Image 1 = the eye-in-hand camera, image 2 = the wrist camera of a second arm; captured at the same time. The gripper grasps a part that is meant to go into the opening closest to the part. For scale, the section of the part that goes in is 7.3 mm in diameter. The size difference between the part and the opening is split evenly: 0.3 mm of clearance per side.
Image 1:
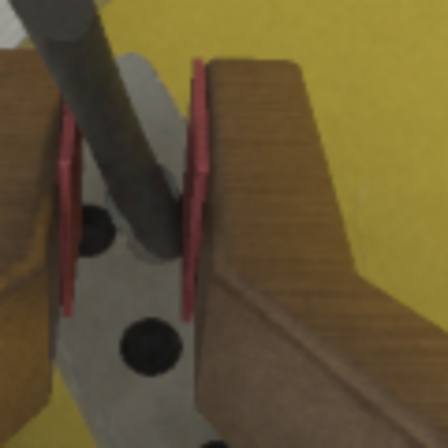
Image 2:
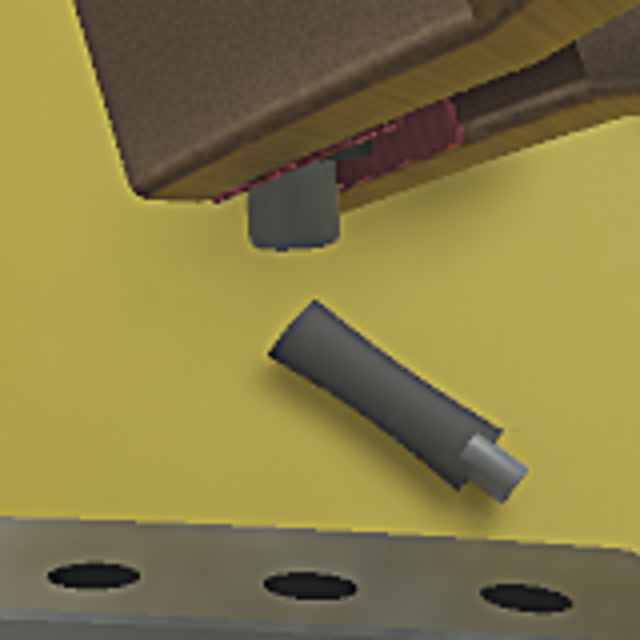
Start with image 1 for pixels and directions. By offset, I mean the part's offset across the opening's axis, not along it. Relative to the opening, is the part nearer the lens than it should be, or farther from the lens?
Farther
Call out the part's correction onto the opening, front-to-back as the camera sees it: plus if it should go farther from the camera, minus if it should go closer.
-2.9 mm
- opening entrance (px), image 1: (150, 346)
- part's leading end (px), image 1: (160, 234)
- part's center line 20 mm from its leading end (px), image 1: (118, 143)
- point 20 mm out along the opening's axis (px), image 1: (157, 289)
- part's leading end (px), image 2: (294, 241)
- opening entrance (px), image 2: (310, 585)
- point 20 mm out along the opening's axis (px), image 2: (322, 349)
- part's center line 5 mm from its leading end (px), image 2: (290, 181)
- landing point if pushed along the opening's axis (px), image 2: (280, 579)
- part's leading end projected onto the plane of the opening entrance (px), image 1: (150, 325)
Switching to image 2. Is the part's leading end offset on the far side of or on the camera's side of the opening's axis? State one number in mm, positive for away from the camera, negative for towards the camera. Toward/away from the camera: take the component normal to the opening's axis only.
1.3
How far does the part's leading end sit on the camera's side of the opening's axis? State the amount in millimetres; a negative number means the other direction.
-1.3
